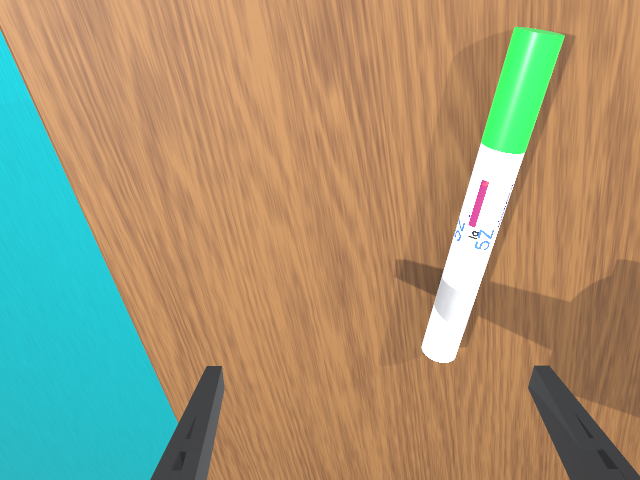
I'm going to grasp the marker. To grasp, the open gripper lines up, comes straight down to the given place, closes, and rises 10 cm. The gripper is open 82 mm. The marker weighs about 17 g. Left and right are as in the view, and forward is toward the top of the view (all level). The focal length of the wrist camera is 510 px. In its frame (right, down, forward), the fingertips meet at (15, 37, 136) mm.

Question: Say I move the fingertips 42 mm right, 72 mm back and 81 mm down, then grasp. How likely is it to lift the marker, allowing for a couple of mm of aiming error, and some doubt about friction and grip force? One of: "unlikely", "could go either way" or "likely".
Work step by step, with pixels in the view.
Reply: Open fingertips: (353, 364) and (525, 364)
Their height above the table: 8 mm
Way in: clear.
Between the pads: nothing. They close 4 mm to the side of it.
Answer: unlikely

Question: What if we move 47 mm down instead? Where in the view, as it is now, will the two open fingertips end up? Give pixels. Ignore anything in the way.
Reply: (244, 278) and (481, 278)
